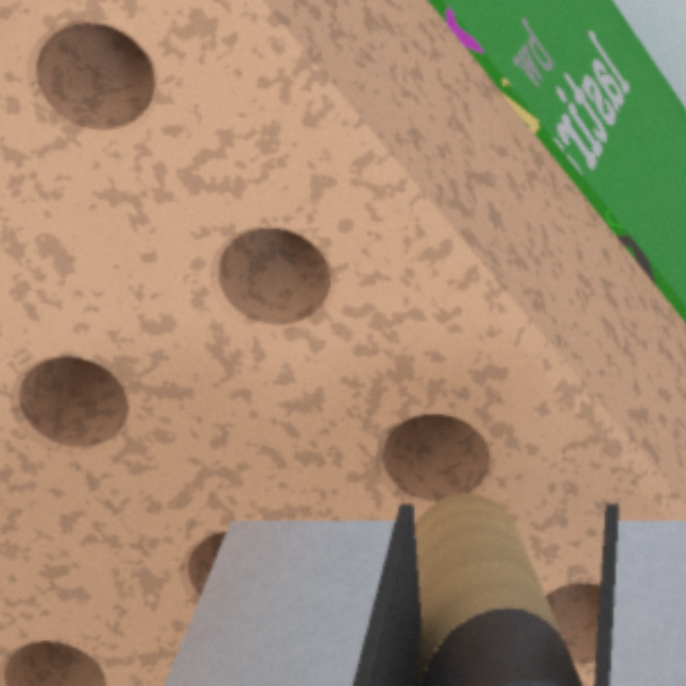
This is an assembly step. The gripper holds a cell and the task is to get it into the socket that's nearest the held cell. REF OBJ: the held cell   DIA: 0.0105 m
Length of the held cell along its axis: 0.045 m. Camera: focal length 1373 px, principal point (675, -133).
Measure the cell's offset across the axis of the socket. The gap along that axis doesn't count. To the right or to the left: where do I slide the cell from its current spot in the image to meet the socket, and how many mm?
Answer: To the left, 4.3 mm

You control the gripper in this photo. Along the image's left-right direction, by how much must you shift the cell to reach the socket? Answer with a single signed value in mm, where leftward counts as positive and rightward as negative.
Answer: +4.3 mm

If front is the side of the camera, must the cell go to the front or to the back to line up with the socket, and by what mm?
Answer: To the back, 5.0 mm.

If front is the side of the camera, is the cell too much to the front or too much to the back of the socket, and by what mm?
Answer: Too much to the front, 5.0 mm.

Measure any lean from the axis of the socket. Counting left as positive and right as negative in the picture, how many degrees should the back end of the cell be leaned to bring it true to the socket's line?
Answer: 7°

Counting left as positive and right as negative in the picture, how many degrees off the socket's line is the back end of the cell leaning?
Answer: -7°

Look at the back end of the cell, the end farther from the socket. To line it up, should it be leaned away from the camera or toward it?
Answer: Away
